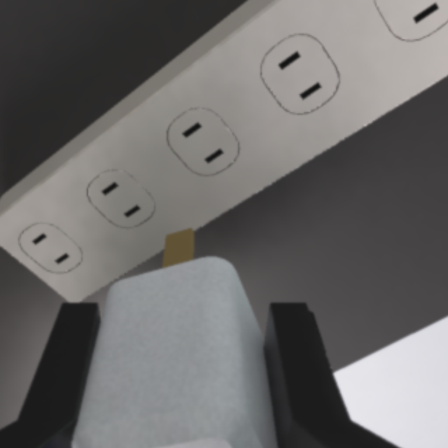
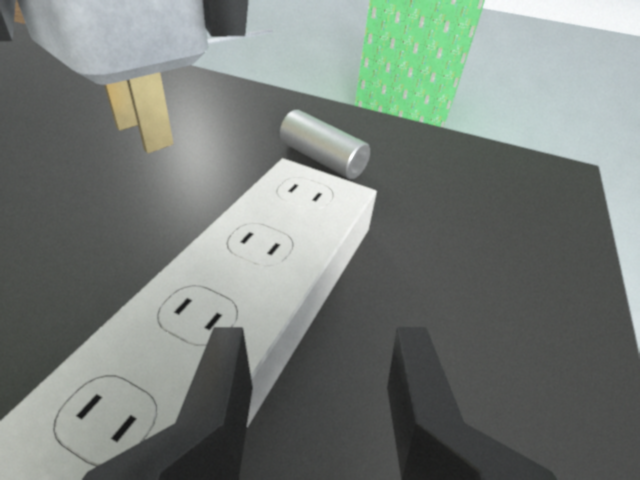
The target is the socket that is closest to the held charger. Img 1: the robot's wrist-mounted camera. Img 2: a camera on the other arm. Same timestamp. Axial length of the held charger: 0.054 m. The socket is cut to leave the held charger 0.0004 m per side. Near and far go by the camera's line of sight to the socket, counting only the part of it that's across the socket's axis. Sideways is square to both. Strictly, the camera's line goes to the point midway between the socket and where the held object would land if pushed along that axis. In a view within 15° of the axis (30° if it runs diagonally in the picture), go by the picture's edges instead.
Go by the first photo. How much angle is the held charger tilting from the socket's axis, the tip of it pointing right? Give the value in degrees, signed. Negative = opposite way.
-1
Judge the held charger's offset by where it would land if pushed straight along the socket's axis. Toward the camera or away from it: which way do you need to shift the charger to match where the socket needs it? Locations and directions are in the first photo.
Away
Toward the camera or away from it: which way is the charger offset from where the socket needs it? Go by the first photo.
Toward
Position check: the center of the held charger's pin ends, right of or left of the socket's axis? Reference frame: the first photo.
Left
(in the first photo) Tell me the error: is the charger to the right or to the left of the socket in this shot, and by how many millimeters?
To the left, 2.4 millimeters
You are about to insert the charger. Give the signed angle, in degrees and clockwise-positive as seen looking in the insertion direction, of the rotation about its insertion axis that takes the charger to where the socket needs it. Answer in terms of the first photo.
-18°
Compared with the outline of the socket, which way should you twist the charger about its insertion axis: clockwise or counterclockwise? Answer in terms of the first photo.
Twist it counterclockwise.
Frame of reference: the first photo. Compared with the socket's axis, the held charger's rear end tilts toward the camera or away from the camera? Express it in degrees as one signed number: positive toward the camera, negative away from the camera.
1
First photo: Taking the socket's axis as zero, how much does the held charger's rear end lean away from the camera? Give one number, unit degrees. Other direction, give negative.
-1
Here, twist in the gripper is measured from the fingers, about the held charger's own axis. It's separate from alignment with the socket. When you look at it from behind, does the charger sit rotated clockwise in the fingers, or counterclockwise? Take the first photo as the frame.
counterclockwise
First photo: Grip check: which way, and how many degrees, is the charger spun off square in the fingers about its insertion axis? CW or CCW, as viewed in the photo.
CCW 21°
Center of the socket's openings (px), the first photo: [203, 143]
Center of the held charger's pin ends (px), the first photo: [189, 253]
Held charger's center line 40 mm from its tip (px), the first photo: [184, 405]
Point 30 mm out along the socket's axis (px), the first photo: [201, 187]
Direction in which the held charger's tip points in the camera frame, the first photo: [0.03, -0.52, 0.85]
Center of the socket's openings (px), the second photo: [198, 313]
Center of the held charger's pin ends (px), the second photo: [144, 137]
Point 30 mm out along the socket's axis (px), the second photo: [183, 252]
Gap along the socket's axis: 65.8 mm
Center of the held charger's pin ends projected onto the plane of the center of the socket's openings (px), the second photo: [188, 307]
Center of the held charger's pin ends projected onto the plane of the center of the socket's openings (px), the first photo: [196, 133]
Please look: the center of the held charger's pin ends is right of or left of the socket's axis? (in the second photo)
Left
